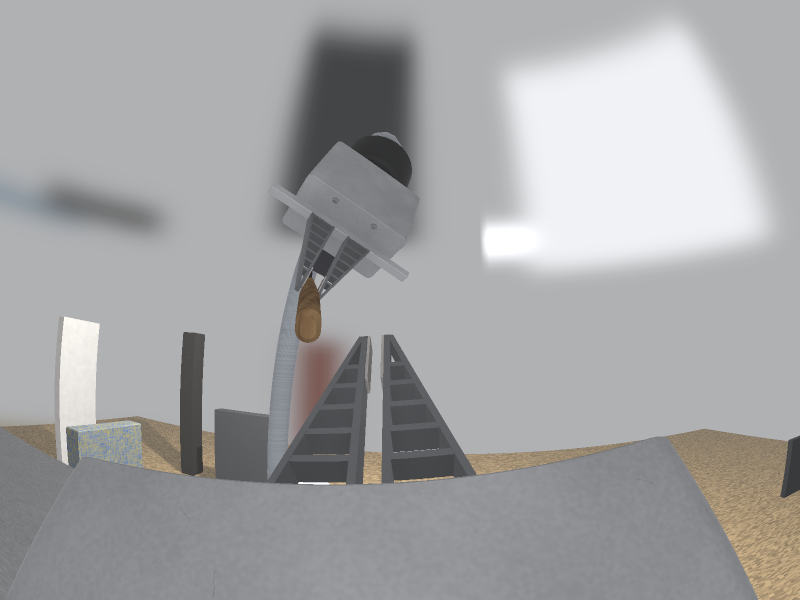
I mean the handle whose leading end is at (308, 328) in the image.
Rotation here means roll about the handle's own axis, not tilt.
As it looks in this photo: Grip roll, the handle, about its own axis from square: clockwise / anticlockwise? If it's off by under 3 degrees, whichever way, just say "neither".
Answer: anticlockwise
